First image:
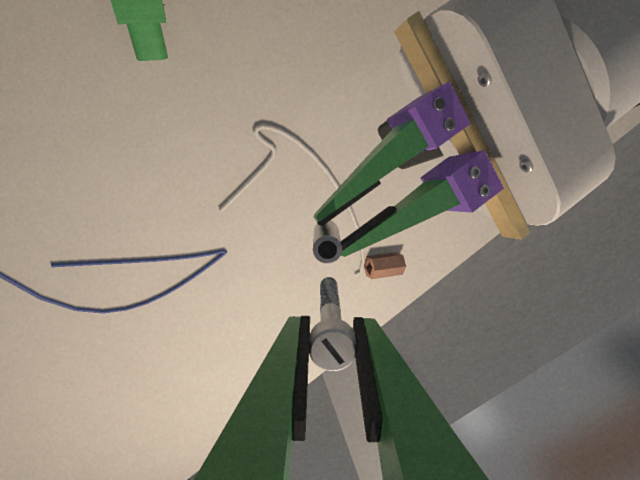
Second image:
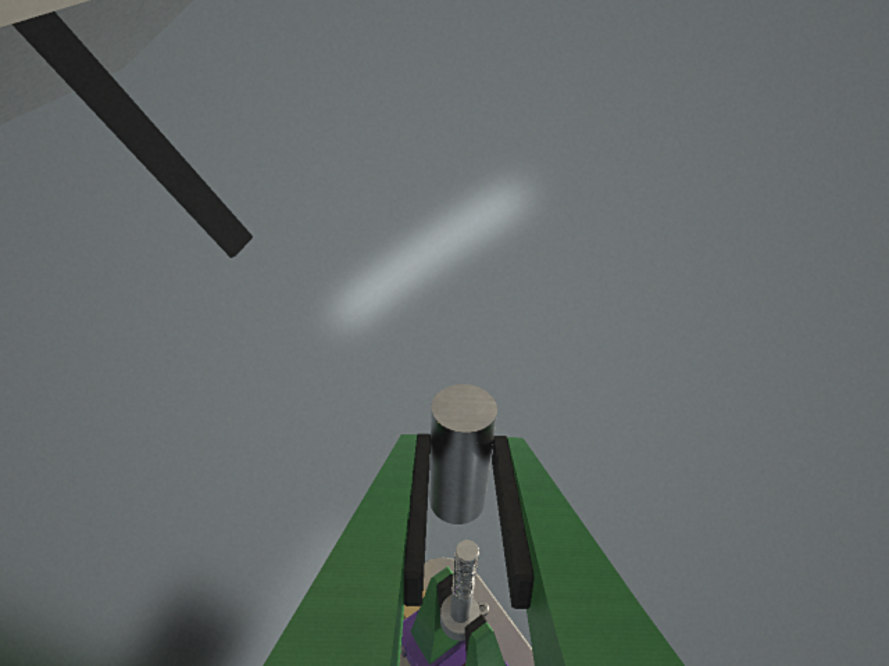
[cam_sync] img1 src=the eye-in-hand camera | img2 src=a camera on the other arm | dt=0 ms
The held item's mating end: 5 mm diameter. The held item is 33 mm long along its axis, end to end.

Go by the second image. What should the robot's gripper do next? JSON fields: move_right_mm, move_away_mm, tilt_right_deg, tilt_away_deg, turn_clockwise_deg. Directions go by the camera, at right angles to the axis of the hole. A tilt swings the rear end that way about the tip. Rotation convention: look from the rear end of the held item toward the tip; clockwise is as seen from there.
{"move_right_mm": -2.9, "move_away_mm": -2.4, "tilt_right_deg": 0, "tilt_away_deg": 0, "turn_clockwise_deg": 0}
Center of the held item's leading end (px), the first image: (328, 284)
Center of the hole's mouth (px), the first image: (327, 250)
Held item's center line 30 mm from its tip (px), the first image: (332, 342)
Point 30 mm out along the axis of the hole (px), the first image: (330, 285)
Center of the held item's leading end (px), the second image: (467, 550)
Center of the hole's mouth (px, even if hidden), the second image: (457, 500)
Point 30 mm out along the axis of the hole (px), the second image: (450, 582)
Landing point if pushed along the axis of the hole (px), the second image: (473, 491)
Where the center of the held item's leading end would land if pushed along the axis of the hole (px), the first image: (327, 260)
